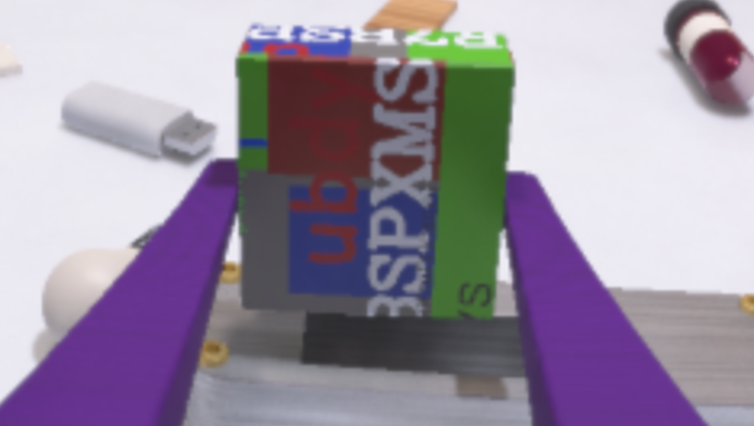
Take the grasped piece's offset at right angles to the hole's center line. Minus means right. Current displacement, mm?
12.0 mm

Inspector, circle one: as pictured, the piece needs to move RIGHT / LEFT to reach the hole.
Right

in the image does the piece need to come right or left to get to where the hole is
right

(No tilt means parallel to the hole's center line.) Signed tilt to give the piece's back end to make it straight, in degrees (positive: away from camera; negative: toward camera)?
-2.7°

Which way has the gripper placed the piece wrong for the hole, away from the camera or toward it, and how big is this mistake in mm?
Toward the camera, 1.5 mm.

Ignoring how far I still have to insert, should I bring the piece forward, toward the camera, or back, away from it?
I should bring it back.

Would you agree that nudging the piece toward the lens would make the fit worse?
Yes

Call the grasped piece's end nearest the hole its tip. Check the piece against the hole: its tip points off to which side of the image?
Right
